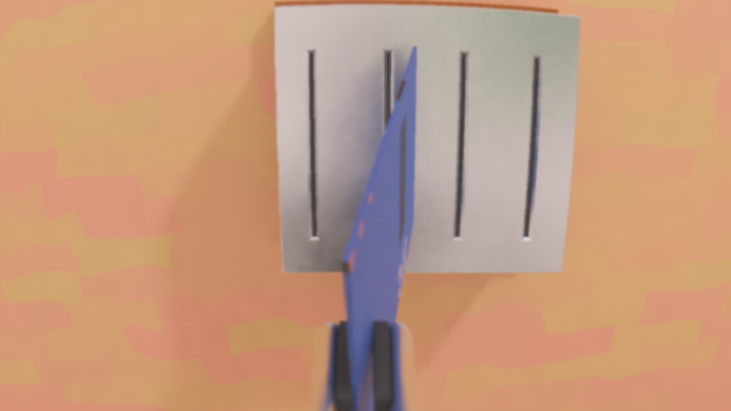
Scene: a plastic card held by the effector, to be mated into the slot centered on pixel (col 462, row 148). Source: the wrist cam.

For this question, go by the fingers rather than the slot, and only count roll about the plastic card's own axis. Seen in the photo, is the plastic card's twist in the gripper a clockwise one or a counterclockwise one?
It's a counterclockwise twist.
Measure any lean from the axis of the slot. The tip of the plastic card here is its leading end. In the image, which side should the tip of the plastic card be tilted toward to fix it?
Left
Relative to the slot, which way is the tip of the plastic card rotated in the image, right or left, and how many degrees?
Right, 10 degrees
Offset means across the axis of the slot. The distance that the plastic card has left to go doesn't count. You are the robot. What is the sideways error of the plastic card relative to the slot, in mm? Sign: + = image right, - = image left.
-14.9 mm
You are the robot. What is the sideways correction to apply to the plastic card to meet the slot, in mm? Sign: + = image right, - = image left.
+14.9 mm
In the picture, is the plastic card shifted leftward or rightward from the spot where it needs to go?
It's shifted leftward.
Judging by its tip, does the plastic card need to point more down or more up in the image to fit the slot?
down
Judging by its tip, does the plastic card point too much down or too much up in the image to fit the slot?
up
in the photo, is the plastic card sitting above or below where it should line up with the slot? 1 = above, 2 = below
1
